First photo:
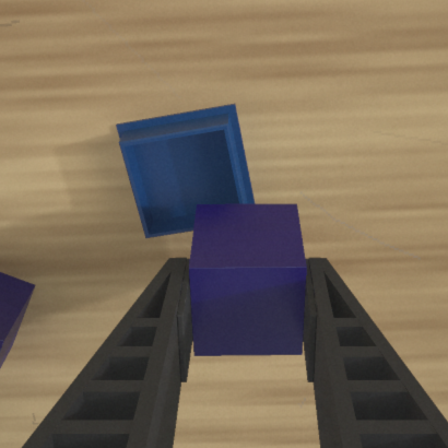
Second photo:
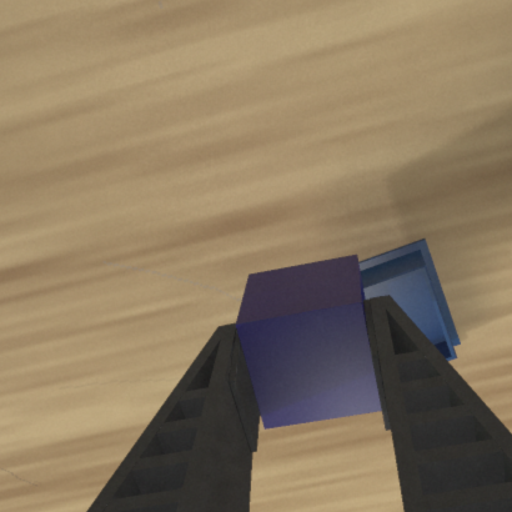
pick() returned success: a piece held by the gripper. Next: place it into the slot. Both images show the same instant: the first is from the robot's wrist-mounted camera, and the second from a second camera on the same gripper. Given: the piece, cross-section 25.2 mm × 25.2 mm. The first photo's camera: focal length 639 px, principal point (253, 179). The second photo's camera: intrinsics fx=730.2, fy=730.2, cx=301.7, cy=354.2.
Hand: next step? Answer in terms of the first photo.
Tilt the piece's tail end 4° to the near side, pivoting on its leading end. Twist it 10° counterclockwise, as seen from its tail end. Shift the piece 0.0180 m left and 0.0115 m to the near side. Then guide it straight in.
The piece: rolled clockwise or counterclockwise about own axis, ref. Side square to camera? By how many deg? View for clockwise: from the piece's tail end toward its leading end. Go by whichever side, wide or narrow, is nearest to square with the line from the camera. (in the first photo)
0°
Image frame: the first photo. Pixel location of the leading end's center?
(247, 245)
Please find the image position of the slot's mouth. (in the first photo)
(185, 184)
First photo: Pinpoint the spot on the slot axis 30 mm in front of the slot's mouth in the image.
(171, 239)
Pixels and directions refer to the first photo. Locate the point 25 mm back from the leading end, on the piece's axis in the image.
(247, 307)
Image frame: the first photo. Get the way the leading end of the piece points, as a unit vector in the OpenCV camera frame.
[-0.02, -0.47, 0.88]
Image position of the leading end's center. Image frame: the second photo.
(313, 313)
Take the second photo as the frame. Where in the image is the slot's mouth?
(387, 332)
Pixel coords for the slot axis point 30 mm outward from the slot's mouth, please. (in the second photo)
(400, 402)
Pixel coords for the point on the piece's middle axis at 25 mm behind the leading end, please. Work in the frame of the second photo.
(311, 364)
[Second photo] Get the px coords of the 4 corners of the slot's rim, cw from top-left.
(320, 307), (422, 271), (451, 356), (356, 388)
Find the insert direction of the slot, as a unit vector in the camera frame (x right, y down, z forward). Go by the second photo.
[0.00, -0.53, 0.85]
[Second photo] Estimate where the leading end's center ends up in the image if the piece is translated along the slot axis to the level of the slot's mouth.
(313, 296)
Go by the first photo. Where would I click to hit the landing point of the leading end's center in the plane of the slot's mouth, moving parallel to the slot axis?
(247, 230)
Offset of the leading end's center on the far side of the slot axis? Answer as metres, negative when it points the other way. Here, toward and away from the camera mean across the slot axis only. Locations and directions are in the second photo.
-0.0125
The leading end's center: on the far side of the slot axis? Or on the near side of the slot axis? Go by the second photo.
Near side
